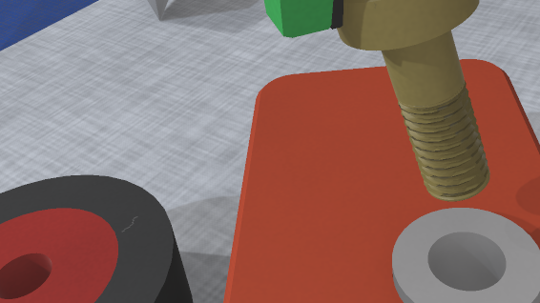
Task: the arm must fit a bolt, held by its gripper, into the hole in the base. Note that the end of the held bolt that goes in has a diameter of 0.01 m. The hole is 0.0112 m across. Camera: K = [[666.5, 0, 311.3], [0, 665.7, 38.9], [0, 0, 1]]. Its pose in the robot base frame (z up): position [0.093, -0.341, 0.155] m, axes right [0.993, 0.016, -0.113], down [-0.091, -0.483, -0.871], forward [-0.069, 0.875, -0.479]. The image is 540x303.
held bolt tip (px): (457, 180)
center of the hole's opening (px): (466, 259)
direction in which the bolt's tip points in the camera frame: [0.32, 0.86, 0.40]
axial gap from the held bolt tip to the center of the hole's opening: 9 mm
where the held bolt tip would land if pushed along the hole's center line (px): (458, 223)
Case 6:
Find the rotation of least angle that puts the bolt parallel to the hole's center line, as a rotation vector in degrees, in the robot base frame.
[3, 12, 0]
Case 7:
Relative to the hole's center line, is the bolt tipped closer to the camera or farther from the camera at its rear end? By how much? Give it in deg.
1° farther
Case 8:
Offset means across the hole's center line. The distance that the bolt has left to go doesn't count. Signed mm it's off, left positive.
1 mm
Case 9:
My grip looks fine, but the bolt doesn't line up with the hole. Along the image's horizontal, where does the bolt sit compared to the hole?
To the left of it.
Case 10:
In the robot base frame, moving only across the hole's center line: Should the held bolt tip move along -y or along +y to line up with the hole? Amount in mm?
7 mm -y
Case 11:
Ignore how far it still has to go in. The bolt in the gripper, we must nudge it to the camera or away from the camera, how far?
To the camera, 7 mm.
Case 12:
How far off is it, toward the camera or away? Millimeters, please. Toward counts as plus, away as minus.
-7 mm
